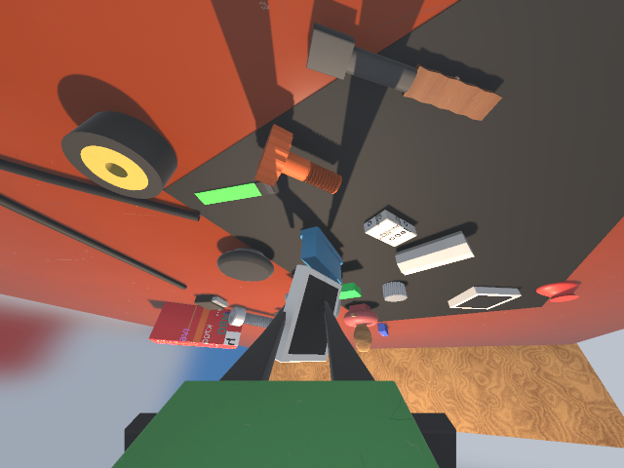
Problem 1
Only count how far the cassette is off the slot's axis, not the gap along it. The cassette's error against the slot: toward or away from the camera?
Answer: Toward

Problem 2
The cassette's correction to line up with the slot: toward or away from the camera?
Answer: Away

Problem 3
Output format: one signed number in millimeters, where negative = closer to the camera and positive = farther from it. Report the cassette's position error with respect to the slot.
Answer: -8.3

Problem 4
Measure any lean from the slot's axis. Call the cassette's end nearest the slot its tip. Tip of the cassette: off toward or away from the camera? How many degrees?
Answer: Toward, 14°

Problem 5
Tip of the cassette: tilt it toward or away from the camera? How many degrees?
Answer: Away, 14°

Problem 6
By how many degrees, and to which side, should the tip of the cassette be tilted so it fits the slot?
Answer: 13° to the left

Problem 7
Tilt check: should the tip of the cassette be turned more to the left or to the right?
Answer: left

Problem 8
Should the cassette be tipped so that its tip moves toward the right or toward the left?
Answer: Its tip should move toward the left.
